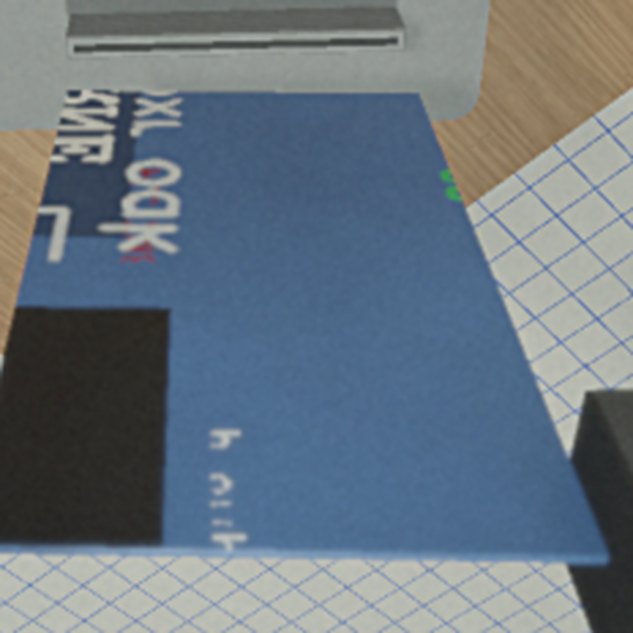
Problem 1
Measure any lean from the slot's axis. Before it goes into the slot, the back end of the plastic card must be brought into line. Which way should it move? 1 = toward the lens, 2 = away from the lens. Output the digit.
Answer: 2
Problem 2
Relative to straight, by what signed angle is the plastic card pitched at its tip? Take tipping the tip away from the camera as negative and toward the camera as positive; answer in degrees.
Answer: -2°
